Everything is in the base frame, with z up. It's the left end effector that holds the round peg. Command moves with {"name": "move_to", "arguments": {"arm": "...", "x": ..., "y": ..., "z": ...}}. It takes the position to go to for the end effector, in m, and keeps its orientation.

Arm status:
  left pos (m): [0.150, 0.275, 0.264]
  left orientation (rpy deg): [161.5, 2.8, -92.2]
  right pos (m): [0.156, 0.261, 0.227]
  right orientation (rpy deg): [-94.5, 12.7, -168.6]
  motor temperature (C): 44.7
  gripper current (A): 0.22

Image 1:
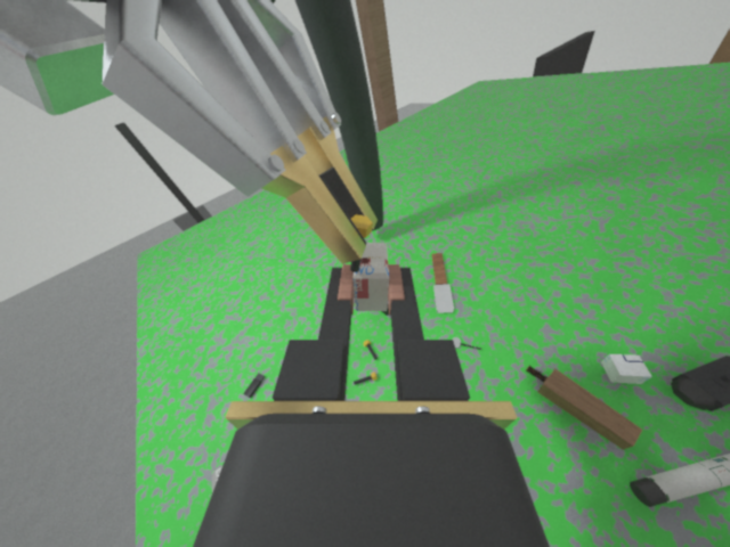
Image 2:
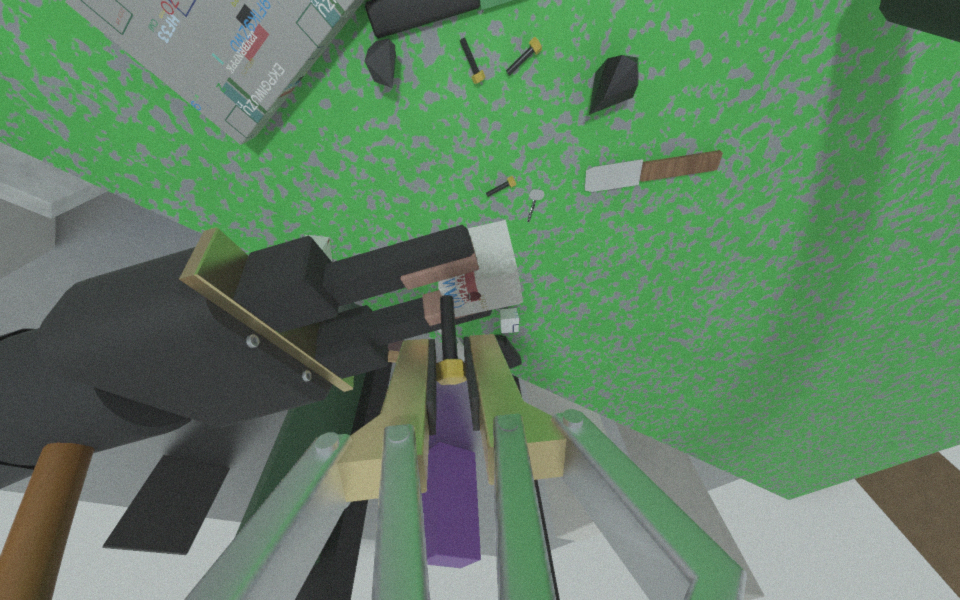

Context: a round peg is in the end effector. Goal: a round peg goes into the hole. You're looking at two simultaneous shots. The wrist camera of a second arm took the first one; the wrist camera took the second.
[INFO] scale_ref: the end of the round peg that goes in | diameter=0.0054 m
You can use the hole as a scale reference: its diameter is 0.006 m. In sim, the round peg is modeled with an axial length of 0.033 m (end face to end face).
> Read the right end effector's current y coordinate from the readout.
0.261

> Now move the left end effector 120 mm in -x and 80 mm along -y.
{"name": "move_to", "arguments": {"arm": "left", "x": 0.030, "y": 0.195, "z": 0.264}}
